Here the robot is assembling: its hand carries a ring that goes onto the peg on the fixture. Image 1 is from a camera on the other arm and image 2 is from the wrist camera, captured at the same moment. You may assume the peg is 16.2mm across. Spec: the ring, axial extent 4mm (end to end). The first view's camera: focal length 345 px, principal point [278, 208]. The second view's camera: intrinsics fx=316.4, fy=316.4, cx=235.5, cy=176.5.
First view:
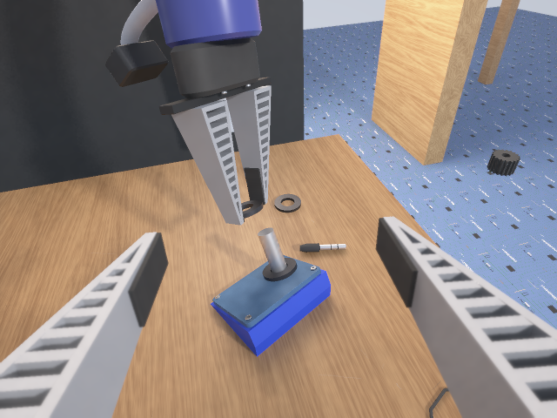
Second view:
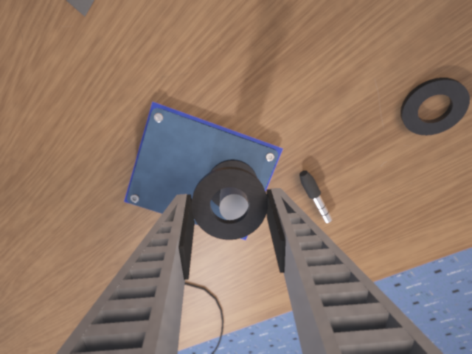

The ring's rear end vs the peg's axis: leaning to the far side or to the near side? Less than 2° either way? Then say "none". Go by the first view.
none
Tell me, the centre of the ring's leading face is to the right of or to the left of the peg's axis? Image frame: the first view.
left
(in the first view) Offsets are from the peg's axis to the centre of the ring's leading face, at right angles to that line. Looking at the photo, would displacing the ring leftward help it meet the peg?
No
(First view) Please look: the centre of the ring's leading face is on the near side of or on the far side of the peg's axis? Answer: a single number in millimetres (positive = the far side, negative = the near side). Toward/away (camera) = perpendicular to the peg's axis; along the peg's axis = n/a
+6.5
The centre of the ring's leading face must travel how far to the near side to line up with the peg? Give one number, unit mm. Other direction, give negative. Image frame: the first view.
+6.5
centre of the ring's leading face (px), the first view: [245, 211]
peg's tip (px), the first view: [265, 231]
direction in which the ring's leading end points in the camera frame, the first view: [0.29, 0.90, 0.33]
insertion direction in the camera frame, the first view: [0.32, 0.89, 0.32]
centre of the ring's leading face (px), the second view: [229, 202]
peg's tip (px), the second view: [234, 207]
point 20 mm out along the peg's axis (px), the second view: [234, 222]
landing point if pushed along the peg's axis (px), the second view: [229, 187]
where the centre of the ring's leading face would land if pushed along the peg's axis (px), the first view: [254, 233]
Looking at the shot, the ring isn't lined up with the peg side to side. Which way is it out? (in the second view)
Left
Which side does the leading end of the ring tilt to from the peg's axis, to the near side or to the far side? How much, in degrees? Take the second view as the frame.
2° to the near side
